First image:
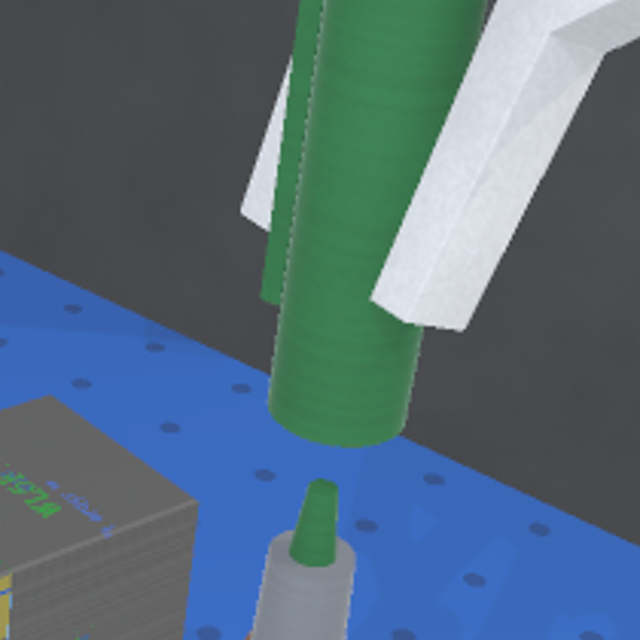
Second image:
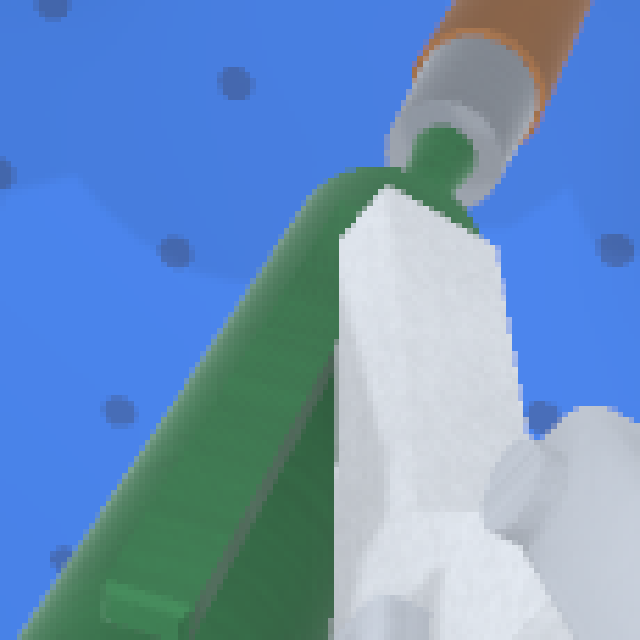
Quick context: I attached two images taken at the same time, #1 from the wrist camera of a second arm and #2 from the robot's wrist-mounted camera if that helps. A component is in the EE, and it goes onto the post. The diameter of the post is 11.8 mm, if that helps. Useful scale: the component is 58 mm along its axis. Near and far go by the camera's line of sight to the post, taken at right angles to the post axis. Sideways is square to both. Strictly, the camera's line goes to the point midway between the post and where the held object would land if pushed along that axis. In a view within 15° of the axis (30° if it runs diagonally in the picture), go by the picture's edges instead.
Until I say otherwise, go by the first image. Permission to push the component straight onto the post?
Yes. It's lined up and straight, so guide it straight on.
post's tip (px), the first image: [323, 486]
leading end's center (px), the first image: [336, 412]
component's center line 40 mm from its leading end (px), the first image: [393, 71]
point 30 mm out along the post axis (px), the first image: [362, 253]
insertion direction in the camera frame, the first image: [-0.09, 0.82, 0.57]
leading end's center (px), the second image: [389, 258]
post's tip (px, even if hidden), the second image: [418, 202]
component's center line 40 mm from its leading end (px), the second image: [226, 564]
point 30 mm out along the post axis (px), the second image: [319, 389]
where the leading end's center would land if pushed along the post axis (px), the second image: [418, 202]
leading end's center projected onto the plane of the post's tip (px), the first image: [323, 486]
